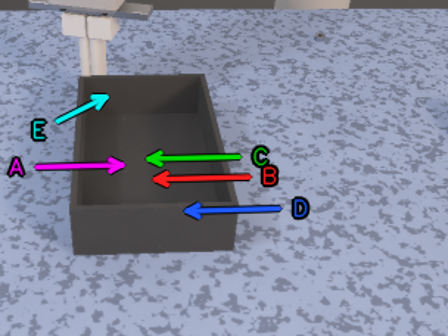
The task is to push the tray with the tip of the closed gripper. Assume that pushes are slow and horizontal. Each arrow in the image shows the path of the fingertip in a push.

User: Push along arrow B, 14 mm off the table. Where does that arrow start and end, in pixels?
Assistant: From (248, 176) to (155, 179)

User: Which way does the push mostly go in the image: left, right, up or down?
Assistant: left

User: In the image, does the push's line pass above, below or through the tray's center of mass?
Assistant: Below it

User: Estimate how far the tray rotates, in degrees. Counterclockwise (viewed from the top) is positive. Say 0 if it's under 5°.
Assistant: -24
